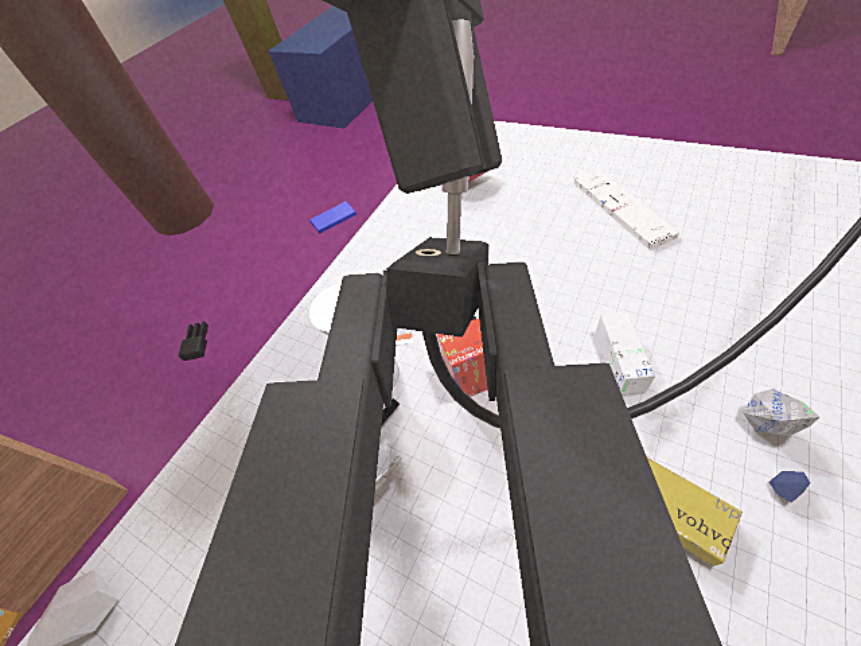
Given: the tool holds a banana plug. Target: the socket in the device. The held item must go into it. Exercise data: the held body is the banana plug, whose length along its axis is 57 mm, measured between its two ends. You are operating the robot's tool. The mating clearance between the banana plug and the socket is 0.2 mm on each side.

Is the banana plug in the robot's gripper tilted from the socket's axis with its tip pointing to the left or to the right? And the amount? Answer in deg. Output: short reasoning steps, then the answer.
Tip at [452, 254]
50 mm back along its center line: [459, 55]
If it were straight, that would be at [459, 56]
The difference has a component of 0.6 px to the left
At about 4.06 px/mm, that's 0.6 / 4.06 = 0.1 mm
Its rear end leans asin(0.1 / 50) = 0° that way
Answer: 0°
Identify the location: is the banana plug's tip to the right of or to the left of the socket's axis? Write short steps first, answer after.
Tip at [452, 254], socket at [428, 252]
Gap along the axis ≈ 0.2 mm
Pushed straight in, it lands at [452, 254]
Its miss has a component of 24.6 px to the right
Scale that way ≈ 3.34 px/mm
Offset = 24.6 / 3.34 = 7.4 mm
Answer: Right
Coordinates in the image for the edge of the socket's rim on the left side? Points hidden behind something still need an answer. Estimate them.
[421, 252]
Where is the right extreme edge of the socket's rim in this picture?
[435, 252]
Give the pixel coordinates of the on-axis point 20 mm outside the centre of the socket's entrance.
[428, 183]
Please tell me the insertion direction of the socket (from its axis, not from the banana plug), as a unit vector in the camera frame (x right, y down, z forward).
[-0.01, 0.91, 0.41]
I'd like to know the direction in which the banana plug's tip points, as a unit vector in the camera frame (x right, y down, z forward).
[-0.01, 0.91, 0.42]
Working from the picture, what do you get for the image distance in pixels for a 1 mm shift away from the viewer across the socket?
0.9
